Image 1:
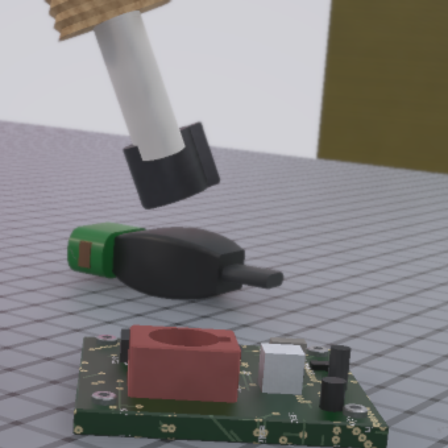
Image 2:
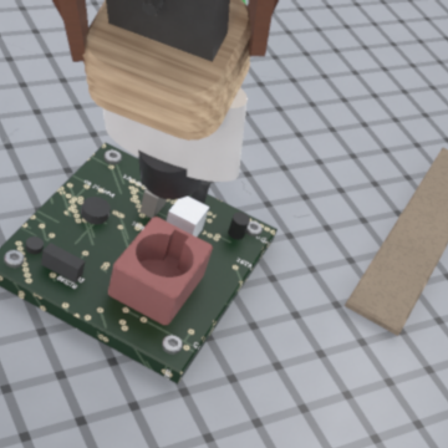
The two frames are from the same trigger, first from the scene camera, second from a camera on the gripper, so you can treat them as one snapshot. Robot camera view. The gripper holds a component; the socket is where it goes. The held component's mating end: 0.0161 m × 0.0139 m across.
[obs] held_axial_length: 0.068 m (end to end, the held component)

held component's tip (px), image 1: [176, 197]
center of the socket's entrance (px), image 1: [184, 337]
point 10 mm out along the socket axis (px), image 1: [187, 288]
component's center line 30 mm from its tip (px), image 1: [125, 49]
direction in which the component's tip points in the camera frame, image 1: [0.33, 0.92, 0.20]
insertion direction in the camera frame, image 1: [-0.06, 0.97, 0.23]
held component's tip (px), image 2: [172, 172]
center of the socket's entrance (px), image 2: [164, 255]
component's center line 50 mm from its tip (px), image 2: [167, 20]
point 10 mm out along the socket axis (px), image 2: [172, 225]
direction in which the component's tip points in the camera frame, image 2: [0.01, 0.36, 0.93]
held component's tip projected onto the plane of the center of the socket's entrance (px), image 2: [149, 258]
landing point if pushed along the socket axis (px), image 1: [167, 333]
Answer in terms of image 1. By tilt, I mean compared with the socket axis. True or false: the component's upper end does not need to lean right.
false
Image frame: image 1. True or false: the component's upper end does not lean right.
true
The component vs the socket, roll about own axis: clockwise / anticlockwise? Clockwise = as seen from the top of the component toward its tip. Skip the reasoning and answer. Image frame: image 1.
anticlockwise
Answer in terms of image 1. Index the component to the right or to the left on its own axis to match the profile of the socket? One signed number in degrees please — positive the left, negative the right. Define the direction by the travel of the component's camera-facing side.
5
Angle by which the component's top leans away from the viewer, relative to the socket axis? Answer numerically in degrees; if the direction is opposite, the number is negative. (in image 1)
0
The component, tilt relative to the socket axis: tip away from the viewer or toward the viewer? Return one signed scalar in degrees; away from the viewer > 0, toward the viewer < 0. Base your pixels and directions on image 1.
0
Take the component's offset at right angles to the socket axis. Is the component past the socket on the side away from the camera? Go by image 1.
Yes
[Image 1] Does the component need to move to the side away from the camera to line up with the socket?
No
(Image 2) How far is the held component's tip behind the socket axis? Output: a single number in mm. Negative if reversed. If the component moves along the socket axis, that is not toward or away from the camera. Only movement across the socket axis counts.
-2
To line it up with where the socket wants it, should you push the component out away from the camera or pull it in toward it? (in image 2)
Push out
